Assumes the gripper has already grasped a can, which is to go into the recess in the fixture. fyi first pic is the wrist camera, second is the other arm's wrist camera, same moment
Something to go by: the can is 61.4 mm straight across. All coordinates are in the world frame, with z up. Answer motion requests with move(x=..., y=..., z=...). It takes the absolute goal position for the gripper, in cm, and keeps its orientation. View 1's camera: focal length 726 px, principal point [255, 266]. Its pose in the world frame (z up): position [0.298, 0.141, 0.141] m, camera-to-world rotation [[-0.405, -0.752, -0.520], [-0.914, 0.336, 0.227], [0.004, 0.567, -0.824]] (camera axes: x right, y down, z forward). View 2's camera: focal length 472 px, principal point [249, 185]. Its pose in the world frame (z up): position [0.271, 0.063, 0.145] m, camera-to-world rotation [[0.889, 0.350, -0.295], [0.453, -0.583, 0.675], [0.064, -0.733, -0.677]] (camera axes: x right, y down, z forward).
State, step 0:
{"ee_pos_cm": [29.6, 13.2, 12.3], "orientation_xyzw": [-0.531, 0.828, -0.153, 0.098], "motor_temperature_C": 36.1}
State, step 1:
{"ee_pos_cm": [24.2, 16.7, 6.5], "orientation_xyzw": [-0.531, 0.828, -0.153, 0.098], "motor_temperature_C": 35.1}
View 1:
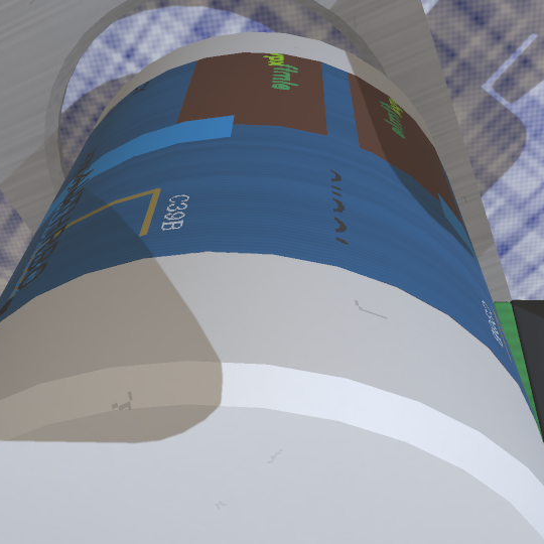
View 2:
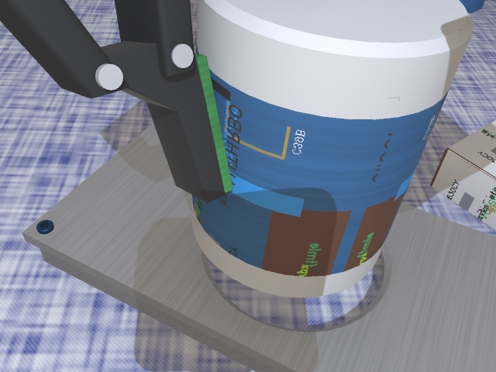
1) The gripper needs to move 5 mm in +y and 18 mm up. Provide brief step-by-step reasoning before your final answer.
Now at [24.2, 16.7, 6.5]
Move by [0.0, 0.5, 1.8]
x: 24.2 + 0.0 = 24.2
y: 16.7 + 0.5 = 17.2
z: 6.5 + 1.8 = 8.3
So: move(x=24.2, y=17.2, z=8.3)
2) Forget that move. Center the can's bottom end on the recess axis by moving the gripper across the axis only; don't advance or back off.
move(x=24.5, y=17.3, z=6.5)
